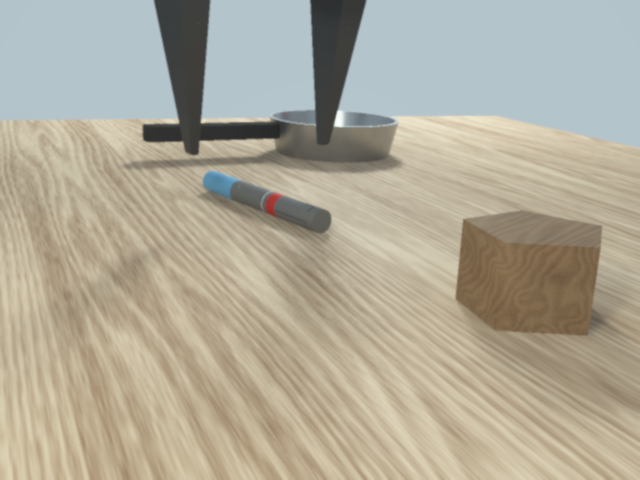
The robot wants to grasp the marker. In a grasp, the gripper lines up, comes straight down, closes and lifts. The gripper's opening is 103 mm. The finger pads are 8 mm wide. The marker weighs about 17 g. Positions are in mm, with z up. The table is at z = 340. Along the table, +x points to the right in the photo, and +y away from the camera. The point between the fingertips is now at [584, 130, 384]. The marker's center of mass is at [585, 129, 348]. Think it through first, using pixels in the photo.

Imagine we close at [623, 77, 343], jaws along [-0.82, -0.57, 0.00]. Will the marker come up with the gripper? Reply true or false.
Open fingertips: [244, 237] and [376, 219]
Their height above the table: 3 mm
Way in: clear.
The fingers overlap it by 13 mm from their tips.
Width at the pads: 15 mm
Once gripped, the pads press on it head-on.
Weight: about 17 g
Center of mass: [261, 199], 65 mm horizontally from the middle of where it's gripped
The pads can hold that.
Answer: true
